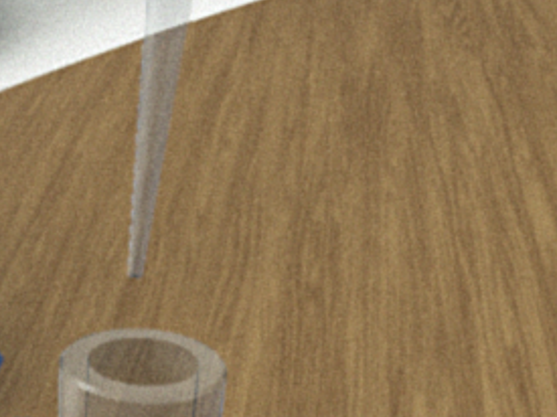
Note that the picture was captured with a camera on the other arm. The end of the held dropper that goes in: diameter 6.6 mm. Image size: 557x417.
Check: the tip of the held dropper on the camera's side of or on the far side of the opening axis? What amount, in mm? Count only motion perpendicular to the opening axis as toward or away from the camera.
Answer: far side, 0.6 mm
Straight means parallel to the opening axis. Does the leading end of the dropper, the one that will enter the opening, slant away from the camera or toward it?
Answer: toward
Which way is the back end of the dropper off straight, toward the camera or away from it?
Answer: Away from the camera, by 6°.
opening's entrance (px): (143, 360)
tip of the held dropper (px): (134, 276)
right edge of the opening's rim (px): (199, 364)
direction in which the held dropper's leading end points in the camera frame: [-0.13, 0.93, 0.34]
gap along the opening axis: 8.5 mm
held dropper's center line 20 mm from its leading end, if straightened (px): (149, 64)
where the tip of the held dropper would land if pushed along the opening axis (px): (129, 357)
